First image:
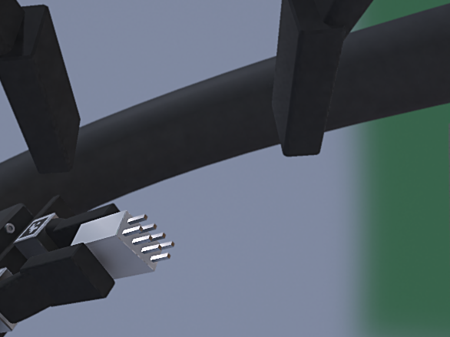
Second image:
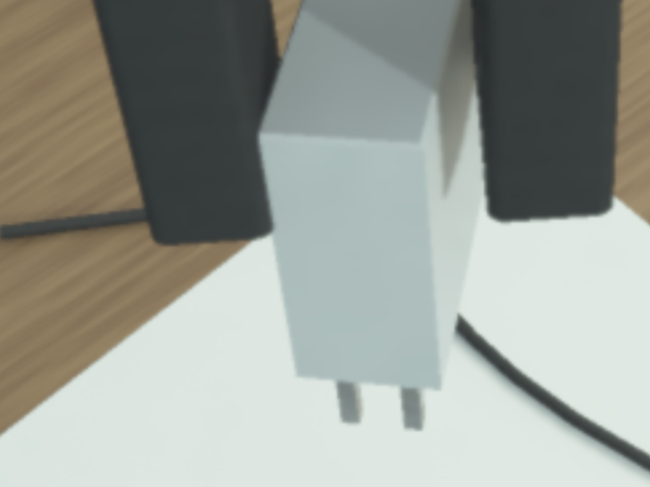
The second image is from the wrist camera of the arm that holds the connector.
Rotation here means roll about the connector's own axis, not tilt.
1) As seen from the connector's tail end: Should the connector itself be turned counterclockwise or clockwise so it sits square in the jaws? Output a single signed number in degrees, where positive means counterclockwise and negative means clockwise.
+11
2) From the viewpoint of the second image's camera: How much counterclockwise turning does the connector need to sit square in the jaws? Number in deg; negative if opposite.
+11
